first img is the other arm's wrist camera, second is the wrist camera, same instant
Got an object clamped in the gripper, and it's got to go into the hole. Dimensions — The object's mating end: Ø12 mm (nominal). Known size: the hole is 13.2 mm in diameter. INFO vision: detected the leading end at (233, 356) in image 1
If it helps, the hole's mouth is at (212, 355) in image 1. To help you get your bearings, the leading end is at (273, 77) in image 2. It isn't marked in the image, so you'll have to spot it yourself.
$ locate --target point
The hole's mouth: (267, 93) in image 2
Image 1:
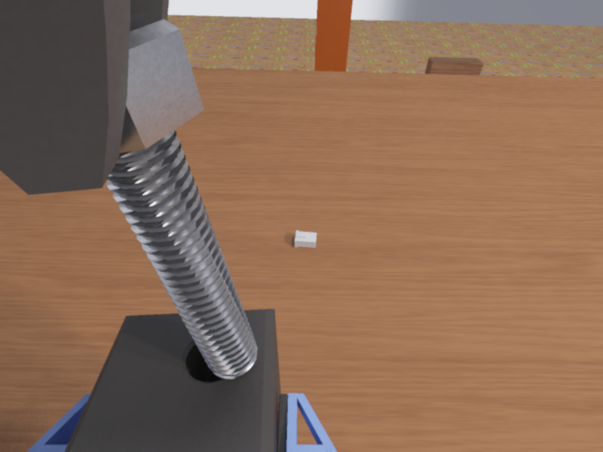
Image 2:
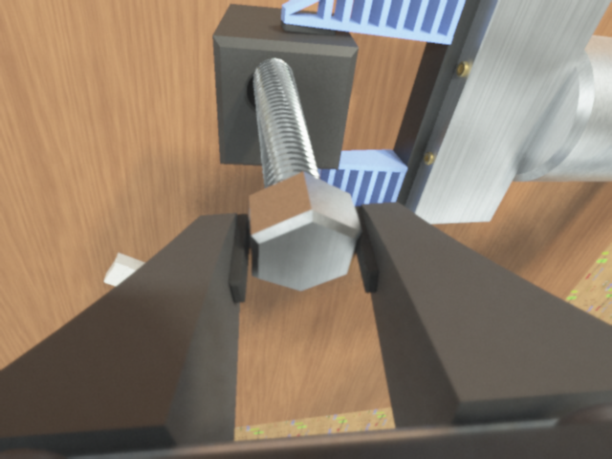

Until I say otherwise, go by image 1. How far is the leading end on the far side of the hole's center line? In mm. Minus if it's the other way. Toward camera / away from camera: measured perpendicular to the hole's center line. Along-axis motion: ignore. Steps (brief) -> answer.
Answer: Image 1: leading end at (233, 356), hole at (212, 355)
Image 2: leading end at (273, 77), hole at (267, 93)
Let g be the gap along the axis, d the offset away from image 1's camera, and s the offset to the right in image 1
s ≈ 4.7 mm
In image 1 it looks -1.8 mm out along the axis: 0.62 g + 0.78 d - 0.03 s = -1.8
In image 2 it looks 1.3 mm across the axis (right is positive): -0.95 d - 0.32 s = 1.3
Solving: g = 1.0 mm, d = -3.0 mm
So: -3.0
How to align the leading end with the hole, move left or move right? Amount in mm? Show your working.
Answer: Leading end at (233, 356), hole at (212, 355)
Gap along the axis ≈ 1.0 mm
Pushed straight in, it lands at (234, 359)
Its miss has a component of 20.2 px right
Scale that way ≈ 4.32 px/mm
Offset = 20.2 / 4.32 = 4.7 mm
So: left, 4.7 mm
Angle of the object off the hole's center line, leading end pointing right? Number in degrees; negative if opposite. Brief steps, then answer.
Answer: Leading end at (233, 356)
50 mm back along its center line: (152, 180)
If it were straight, that would be at (198, 162)
The difference has a component of 48.4 px left
At about 6.74 px/mm, that's 48.4 / 6.74 = 7.2 mm
Its back end leans asin(7.2 / 50) = 8° that way, so its leading end points right
So: 8
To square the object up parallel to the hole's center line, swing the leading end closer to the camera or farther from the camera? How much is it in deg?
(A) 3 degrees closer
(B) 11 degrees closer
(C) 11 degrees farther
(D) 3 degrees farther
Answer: A
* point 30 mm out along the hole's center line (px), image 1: (190, 259)
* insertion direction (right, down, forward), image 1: [0.01, 0.83, 0.56]
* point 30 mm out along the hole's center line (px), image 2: (265, 136)
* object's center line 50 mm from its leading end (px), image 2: (292, 184)
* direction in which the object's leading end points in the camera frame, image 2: [-0.14, -0.72, 0.68]
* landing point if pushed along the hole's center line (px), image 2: (273, 76)
